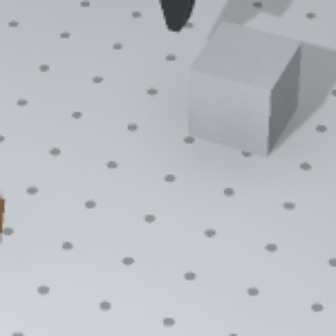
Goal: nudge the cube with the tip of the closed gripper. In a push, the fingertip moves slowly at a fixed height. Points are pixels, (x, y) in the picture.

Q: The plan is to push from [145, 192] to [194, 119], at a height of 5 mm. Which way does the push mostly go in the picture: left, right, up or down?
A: up

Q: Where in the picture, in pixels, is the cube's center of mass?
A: [244, 88]

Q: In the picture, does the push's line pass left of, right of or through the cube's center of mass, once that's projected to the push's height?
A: Left of it

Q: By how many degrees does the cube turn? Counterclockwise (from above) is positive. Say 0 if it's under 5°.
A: -19
